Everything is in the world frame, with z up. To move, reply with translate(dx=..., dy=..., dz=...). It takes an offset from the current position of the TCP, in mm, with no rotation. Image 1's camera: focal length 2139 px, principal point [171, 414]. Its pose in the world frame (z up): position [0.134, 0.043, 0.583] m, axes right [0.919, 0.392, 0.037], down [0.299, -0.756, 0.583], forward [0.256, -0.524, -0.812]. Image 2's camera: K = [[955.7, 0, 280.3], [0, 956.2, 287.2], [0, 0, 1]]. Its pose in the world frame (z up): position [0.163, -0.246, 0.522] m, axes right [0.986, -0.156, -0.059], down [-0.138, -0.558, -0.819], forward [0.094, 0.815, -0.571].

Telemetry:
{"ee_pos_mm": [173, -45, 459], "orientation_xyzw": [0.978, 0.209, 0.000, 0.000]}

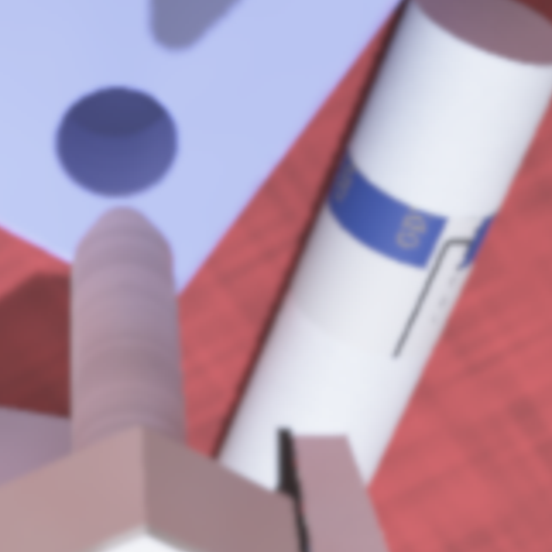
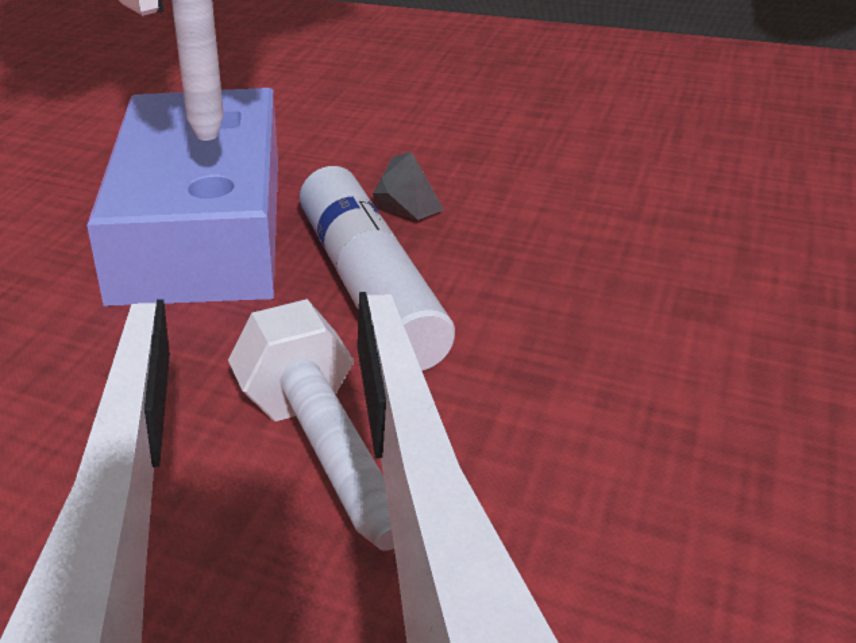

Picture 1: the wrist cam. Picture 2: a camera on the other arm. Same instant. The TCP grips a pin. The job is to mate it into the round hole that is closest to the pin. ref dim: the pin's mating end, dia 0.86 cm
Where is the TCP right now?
[173, -45, 459]
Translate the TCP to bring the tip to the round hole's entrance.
translate(dx=0, dy=1, dz=-14)
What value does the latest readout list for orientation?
[0.978, 0.209, 0.000, 0.000]
